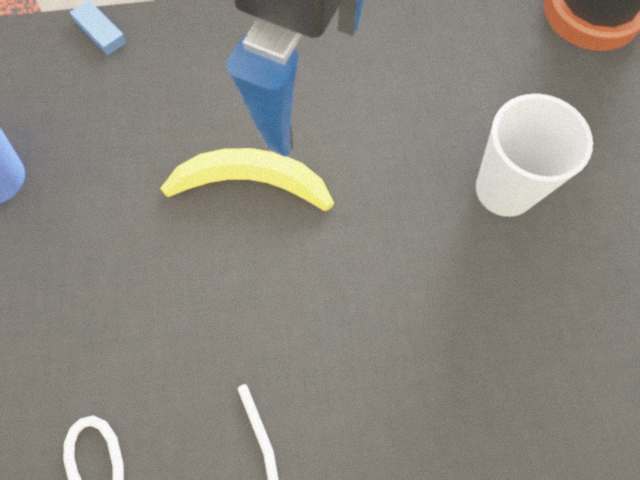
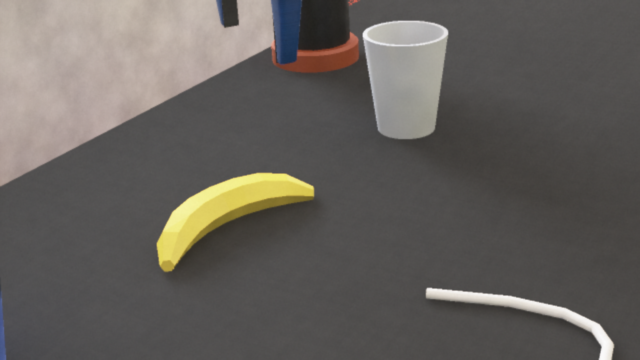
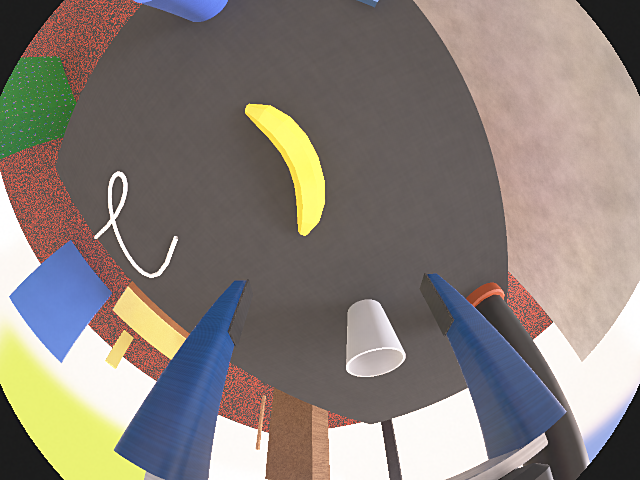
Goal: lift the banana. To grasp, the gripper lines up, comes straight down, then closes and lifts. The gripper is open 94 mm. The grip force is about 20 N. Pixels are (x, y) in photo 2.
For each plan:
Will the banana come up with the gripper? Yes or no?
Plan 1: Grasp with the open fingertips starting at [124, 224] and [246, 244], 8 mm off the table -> Yes
